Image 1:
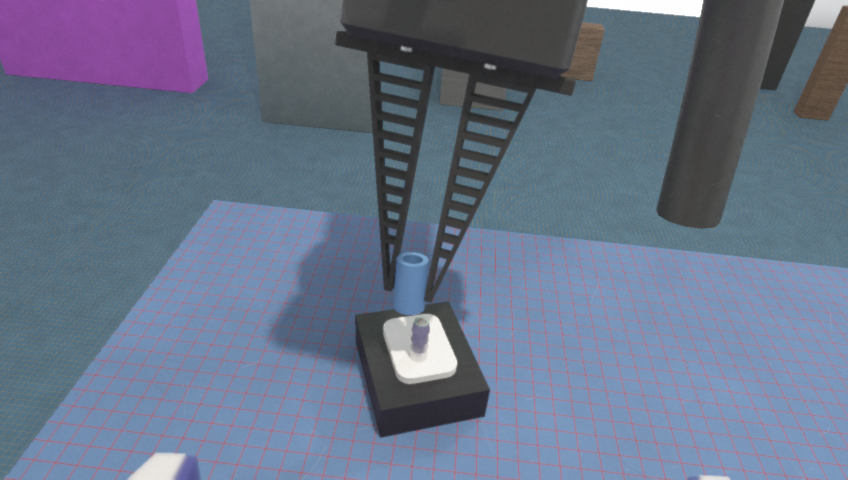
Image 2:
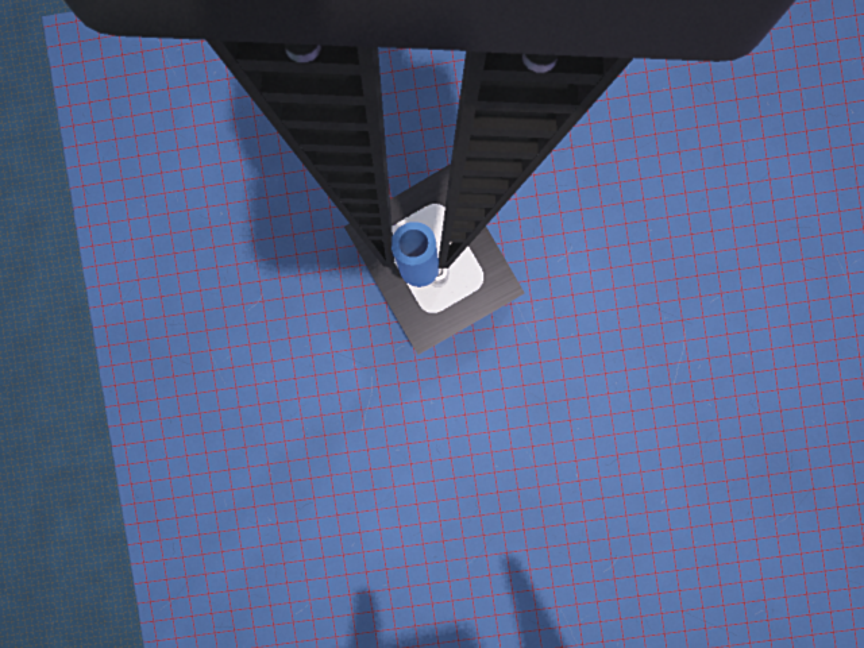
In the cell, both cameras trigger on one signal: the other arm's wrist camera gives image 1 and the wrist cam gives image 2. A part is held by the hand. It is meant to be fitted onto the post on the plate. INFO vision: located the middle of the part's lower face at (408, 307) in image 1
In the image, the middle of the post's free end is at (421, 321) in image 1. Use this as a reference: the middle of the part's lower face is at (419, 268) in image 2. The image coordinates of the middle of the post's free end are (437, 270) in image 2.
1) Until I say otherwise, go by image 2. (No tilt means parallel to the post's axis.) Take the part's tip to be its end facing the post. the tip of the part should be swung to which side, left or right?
left

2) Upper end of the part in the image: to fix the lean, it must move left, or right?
right

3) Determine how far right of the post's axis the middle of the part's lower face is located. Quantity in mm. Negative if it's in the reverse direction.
-7

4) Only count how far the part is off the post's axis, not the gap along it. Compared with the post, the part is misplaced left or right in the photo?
Left
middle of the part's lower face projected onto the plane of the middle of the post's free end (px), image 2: (420, 270)
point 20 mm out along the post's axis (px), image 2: (437, 264)
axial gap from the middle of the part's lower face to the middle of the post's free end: 7 mm
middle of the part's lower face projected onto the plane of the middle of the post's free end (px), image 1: (408, 318)

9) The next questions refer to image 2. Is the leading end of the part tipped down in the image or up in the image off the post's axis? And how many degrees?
down, 11 deg

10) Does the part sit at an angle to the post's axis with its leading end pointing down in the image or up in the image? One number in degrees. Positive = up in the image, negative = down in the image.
-11
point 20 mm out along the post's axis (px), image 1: (424, 290)
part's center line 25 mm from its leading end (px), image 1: (412, 261)
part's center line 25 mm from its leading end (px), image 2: (413, 244)
